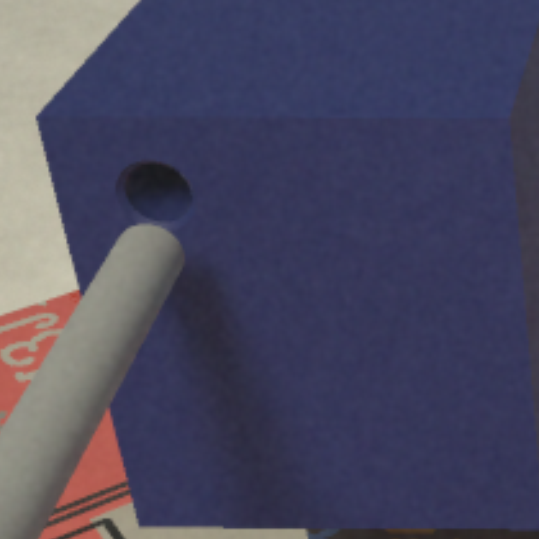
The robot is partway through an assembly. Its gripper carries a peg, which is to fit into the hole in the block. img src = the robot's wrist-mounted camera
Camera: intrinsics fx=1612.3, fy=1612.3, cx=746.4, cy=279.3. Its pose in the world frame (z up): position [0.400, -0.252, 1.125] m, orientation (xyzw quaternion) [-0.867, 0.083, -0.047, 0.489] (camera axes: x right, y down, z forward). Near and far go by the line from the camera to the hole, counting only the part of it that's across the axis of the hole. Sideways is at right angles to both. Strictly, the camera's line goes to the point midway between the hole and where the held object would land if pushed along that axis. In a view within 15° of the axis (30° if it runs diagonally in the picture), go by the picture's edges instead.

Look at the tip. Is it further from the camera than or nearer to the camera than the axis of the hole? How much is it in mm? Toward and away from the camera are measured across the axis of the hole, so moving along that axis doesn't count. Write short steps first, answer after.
Tip at [152, 250], hole at [156, 196]
Gap along the axis ≈ 7.5 mm
Pushed straight in, it lands at [171, 220]
Its miss has a component of 12.8 px further from the camera
Scale that way ≈ 6.71 px/mm
Offset = 12.8 / 6.71 = 1.9 mm
Answer: 1.9 mm further
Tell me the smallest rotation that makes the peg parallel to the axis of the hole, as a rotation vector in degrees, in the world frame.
[0, 0, -2]
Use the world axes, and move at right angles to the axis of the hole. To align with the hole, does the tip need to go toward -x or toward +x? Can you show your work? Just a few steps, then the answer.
Move to the right ≈ -3.1 mm, along [0.78, -0.16, -0.61]
Move further from the camera ≈ -1.9 mm, along [-0.60, 0.12, -0.79]
x: -3.1 × 0.78 + -1.9 × -0.6 = -1.3 mm
Answer: -x
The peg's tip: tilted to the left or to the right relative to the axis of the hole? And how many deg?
2° left
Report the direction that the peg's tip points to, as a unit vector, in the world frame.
[0.16, 0.99, 0.00]
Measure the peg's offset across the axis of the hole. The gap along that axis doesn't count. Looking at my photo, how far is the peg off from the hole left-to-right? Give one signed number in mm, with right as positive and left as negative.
+3.1 mm
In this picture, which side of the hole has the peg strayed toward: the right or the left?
It has strayed toward the right.
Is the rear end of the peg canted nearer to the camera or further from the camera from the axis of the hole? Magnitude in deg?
1° nearer
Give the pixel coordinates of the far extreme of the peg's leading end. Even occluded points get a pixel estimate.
[139, 269]
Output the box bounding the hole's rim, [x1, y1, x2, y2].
[122, 166, 190, 224]
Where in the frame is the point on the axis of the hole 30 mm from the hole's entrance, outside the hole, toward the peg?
[66, 327]
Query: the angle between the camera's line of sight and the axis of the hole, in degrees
34
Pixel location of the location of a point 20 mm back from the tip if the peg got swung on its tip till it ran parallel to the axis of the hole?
[93, 341]
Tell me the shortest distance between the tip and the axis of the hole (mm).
3.6
